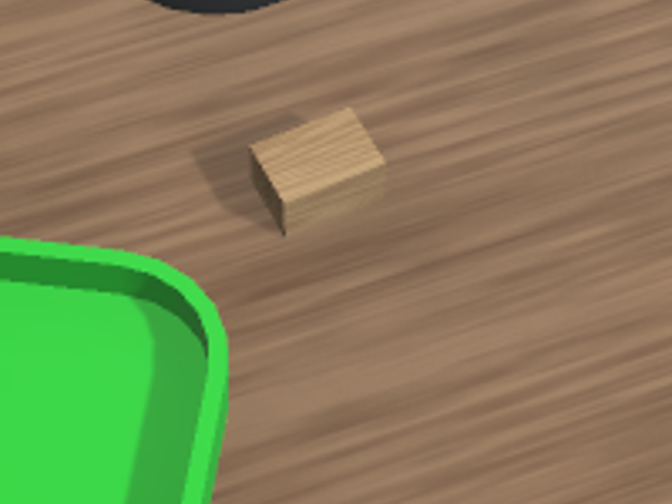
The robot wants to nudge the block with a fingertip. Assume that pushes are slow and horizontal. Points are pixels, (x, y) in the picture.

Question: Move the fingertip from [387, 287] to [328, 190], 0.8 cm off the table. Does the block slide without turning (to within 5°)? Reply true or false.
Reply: true
